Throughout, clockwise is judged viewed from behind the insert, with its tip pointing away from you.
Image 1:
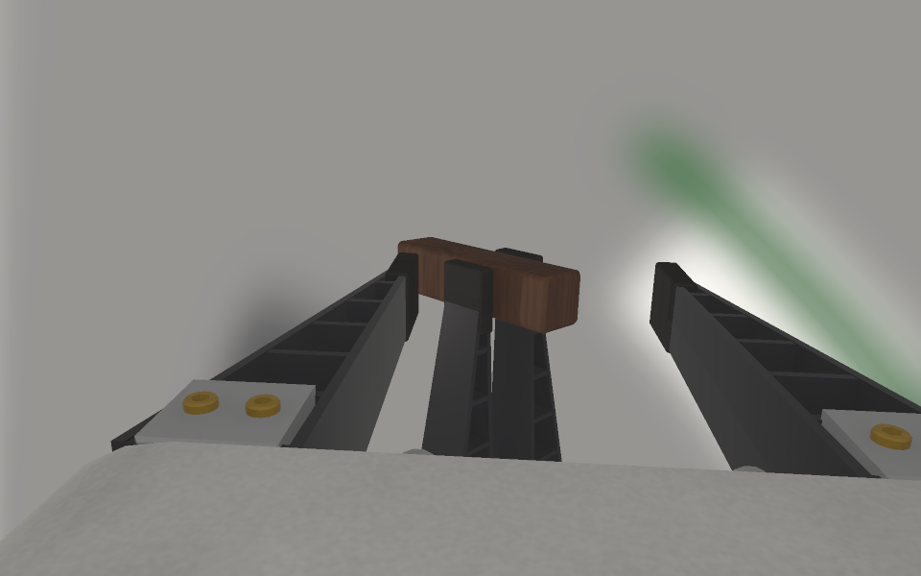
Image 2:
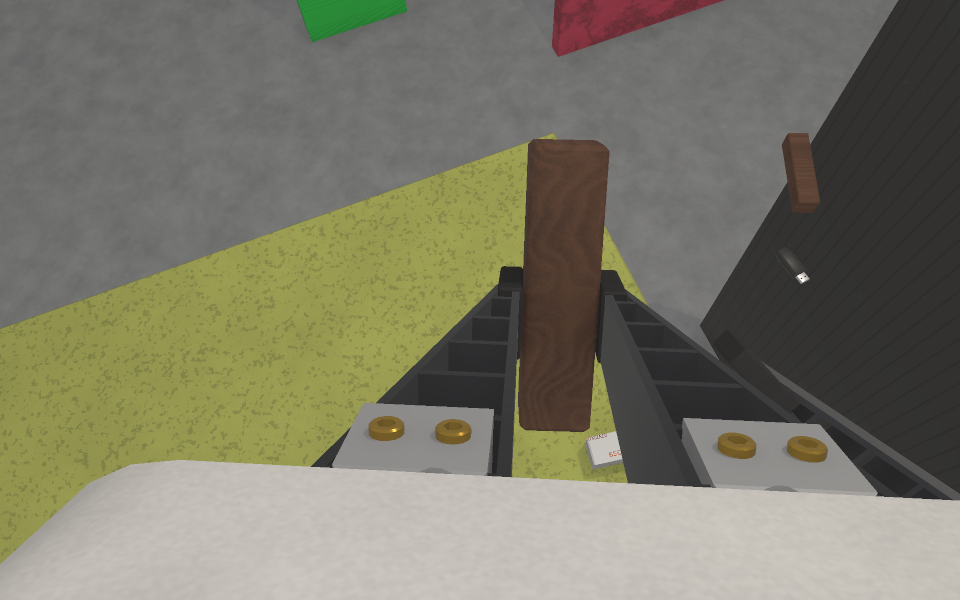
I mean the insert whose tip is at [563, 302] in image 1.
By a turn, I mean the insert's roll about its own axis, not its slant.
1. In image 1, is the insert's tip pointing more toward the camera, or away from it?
toward
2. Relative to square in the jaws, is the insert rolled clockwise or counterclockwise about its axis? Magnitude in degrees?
2° counterclockwise
